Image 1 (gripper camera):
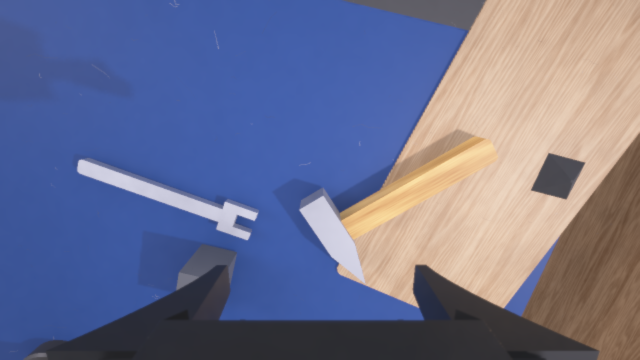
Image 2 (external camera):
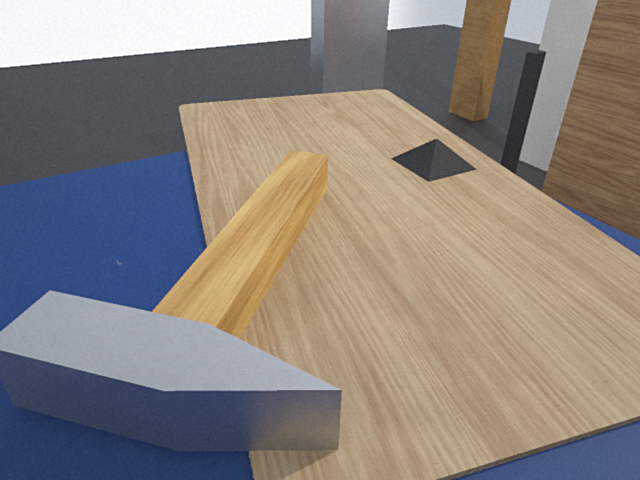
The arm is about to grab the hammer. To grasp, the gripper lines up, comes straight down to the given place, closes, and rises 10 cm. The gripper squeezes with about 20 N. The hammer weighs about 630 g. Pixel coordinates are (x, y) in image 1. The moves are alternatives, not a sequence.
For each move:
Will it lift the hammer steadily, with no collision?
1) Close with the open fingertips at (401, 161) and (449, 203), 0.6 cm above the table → No
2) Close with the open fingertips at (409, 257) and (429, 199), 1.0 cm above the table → No
